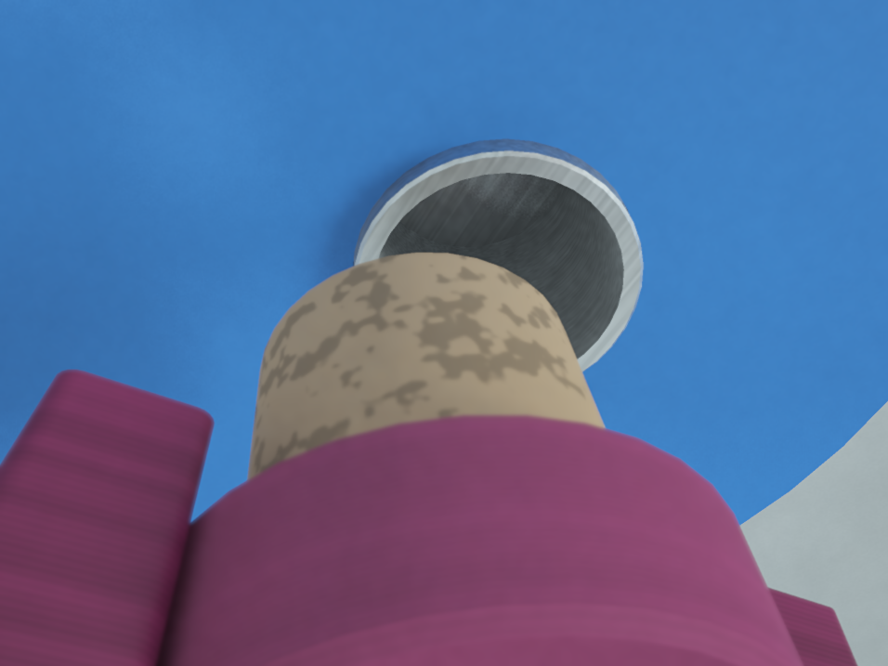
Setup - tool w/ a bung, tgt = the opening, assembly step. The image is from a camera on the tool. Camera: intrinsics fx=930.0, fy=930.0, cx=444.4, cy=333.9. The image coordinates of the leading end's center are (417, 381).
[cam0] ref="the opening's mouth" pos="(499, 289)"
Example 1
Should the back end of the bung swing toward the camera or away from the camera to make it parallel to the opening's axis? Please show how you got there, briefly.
Leading end at (417, 381)
20 mm back along its center line: (444, 570)
If it were straight, that would be at (429, 555)
The difference has a component of 18.6 px away from the camera
At about 9.85 px/mm, that's 18.6 / 9.85 = 1.9 mm
Its back end leans asin(1.9 / 20) = 5° that way, so its leading end points toward the camera
=> toward
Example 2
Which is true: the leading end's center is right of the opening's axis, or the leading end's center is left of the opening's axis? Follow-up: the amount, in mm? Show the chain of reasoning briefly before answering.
Leading end at (417, 381), opening at (499, 289)
Gap along the axis ≈ 27.2 mm
Pushed straight in, it lands at (407, 233)
Its miss has a component of 82.6 px left
Scale that way ≈ 8.79 px/mm
Offset = 82.6 / 8.79 = 9.4 mm
=> left, 9.4 mm
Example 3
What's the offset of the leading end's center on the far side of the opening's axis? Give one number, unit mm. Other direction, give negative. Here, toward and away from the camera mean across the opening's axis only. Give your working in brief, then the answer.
Leading end at (417, 381), opening at (499, 289)
Gap along the axis ≈ 27.2 mm
Pushed straight in, it lands at (407, 233)
Its miss has a component of 68.5 px toward the camera
Scale that way ≈ 7.63 px/mm
Offset = 68.5 / 7.63 = 9.0 mm
=> -9.0
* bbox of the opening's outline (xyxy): [374, 174, 623, 387]
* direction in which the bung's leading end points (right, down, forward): [-0.12, -0.63, 0.77]
